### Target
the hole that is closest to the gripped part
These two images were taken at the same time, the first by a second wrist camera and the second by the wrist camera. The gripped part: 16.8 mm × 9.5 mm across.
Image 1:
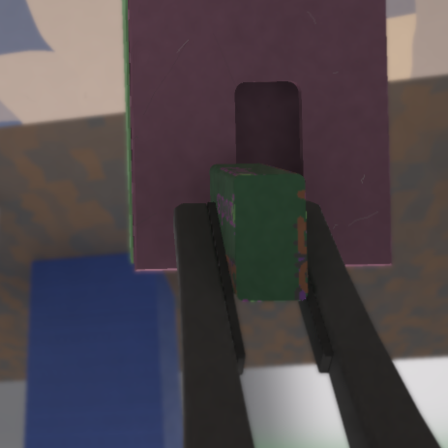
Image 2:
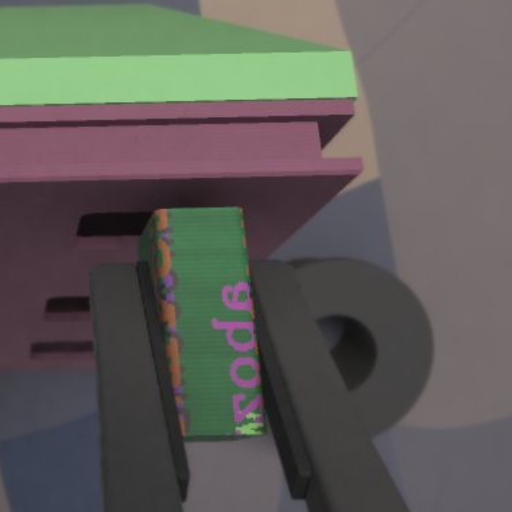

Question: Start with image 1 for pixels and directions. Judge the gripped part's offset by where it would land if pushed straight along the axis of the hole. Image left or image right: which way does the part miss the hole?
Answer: Image left
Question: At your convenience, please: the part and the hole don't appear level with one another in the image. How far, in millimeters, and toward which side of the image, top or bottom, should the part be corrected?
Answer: Toward the top, 13 mm
